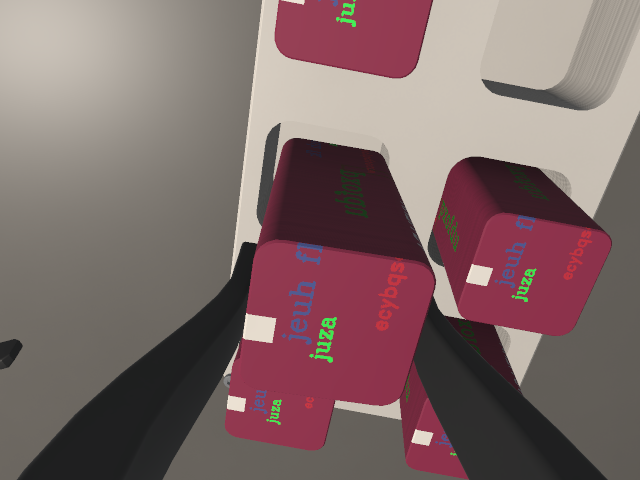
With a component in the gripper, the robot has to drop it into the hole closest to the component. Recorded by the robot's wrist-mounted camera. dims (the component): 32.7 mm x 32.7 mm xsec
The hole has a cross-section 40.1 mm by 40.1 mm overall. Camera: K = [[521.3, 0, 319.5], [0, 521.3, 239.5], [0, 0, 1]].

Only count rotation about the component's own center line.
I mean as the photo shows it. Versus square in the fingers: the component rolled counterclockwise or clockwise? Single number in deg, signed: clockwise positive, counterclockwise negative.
0.0

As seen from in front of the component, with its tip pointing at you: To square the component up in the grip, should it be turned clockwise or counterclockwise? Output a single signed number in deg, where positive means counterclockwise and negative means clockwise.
0.0

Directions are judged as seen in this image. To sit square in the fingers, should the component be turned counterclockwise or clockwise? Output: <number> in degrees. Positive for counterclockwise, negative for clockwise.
0.0
